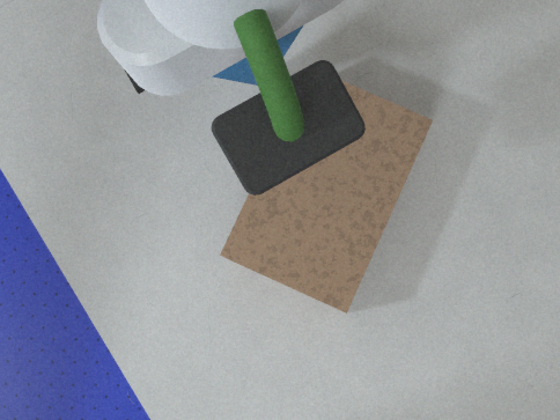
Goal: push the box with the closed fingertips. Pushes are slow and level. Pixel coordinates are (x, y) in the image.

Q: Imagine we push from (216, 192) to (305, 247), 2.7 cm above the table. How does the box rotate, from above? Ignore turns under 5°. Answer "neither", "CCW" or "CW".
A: CCW
